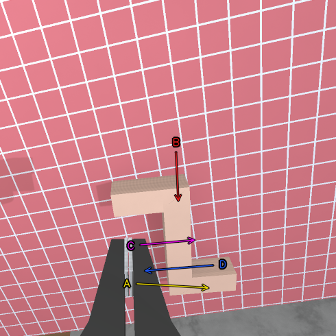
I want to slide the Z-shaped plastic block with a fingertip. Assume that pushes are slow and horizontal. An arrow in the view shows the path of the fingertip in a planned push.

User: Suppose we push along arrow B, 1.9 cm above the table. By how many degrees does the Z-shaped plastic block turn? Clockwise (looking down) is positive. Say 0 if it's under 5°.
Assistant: 0
